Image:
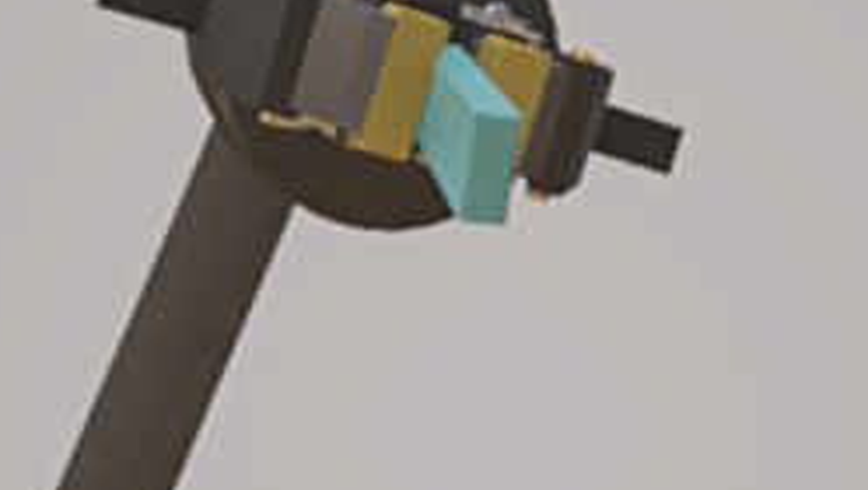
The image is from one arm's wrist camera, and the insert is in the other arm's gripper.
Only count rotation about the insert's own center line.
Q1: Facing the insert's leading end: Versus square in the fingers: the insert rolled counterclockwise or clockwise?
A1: Counterclockwise
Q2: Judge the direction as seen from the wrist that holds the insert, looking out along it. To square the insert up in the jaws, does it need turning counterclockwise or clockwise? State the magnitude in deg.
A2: 11° counterclockwise
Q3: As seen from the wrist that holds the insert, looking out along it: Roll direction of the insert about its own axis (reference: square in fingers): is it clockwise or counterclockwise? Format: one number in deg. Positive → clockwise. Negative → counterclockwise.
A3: +11
